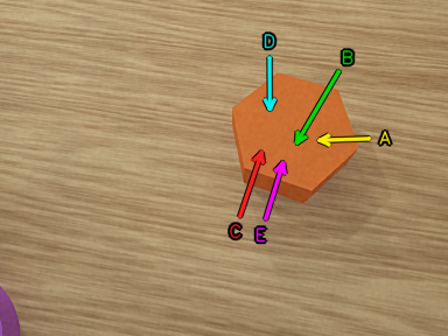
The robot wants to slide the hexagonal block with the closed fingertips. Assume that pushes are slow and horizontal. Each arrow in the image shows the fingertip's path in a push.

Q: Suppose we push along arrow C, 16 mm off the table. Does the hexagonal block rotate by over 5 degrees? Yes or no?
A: Yes
